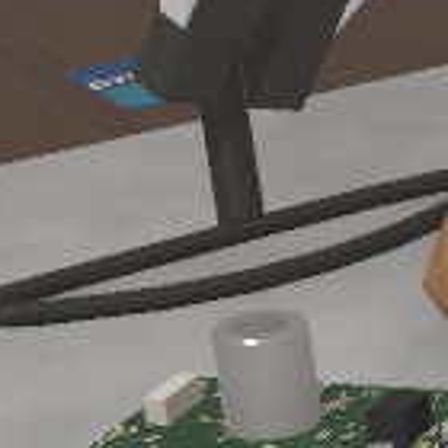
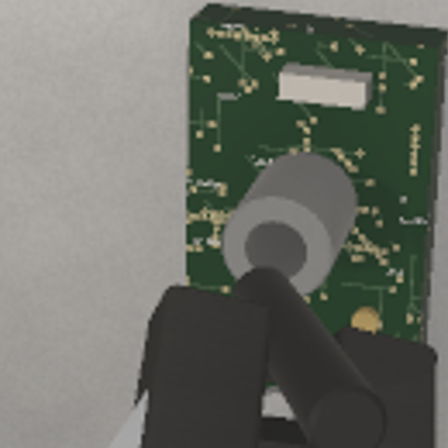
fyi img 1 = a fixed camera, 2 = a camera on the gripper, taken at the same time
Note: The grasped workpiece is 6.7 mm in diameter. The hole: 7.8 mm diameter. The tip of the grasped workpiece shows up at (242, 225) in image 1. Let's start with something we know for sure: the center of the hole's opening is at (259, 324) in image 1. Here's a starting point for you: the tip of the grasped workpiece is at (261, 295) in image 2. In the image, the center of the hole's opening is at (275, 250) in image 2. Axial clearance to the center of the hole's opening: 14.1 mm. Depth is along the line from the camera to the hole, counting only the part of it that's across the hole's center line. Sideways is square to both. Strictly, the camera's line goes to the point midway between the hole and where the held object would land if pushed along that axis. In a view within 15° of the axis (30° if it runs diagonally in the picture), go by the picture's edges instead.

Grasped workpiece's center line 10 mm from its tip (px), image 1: (231, 156)
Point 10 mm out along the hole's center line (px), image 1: (250, 258)
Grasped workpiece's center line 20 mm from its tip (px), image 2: (294, 344)
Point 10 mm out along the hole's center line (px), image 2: (253, 288)
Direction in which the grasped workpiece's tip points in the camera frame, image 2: [-0.30, -0.07, 0.95]
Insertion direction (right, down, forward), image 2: [0.13, -0.29, 0.95]
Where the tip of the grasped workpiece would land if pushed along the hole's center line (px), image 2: (293, 240)
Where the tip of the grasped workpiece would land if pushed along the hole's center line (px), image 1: (256, 319)
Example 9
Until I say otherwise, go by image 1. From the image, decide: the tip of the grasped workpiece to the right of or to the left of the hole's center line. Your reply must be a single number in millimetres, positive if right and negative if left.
-0.4
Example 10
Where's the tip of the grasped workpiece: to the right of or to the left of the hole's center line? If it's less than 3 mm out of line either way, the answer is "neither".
neither
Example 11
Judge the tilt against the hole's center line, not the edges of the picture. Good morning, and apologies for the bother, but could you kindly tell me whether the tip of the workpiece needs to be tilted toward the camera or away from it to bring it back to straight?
Away
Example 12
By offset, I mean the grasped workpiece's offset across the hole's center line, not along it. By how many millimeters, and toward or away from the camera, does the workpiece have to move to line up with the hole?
2.6 mm toward the camera.
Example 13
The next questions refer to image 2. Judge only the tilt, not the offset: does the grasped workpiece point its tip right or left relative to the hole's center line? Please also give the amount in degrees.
15° left
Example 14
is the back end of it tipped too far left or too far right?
right
